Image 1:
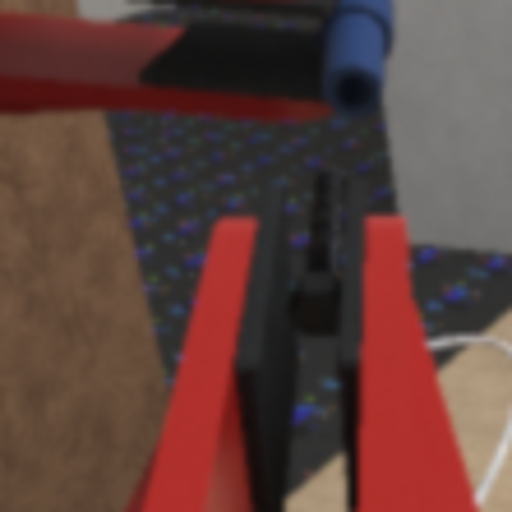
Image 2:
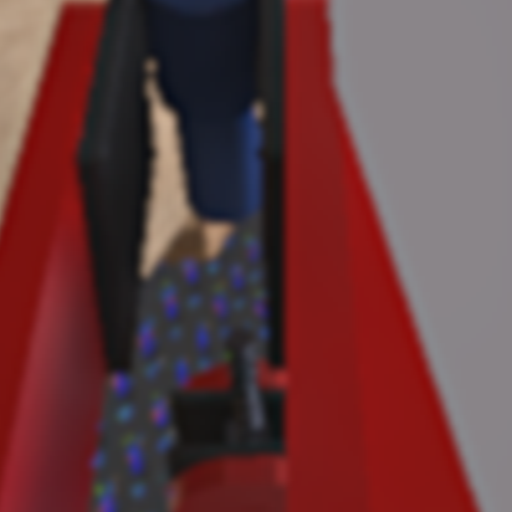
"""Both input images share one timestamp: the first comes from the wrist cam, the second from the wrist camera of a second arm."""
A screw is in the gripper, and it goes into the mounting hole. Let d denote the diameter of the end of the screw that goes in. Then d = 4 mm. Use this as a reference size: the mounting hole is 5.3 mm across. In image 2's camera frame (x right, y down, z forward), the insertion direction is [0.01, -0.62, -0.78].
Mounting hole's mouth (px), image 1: (353, 92)
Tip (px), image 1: (329, 180)
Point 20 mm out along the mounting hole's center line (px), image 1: (350, 155)
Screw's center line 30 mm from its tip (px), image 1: (319, 312)
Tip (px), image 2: (239, 338)
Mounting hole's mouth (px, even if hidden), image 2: (223, 196)
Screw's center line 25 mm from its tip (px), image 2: (249, 428)
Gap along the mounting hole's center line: 28 mm
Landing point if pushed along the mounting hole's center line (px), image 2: (227, 213)
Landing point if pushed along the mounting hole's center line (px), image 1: (336, 89)

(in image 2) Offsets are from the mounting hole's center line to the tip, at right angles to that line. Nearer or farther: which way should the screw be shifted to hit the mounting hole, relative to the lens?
Farther

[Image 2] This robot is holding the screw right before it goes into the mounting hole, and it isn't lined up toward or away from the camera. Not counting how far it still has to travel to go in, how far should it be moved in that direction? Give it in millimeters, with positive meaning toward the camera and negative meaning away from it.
-2 mm

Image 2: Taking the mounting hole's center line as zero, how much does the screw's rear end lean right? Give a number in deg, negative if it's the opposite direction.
0
